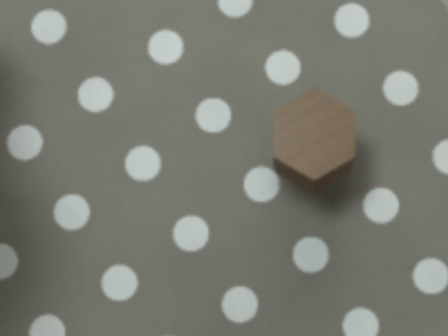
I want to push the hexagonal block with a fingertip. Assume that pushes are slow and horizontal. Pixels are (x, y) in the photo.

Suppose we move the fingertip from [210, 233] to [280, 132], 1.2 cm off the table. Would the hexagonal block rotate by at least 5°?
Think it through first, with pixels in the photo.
In the photo, it goes mostly up.
The center of mass is at [313, 142].
The push's line passes left of the center of mass.
Pushing up, left of the center of mass, turns it clockwise.
Answer: Yes.
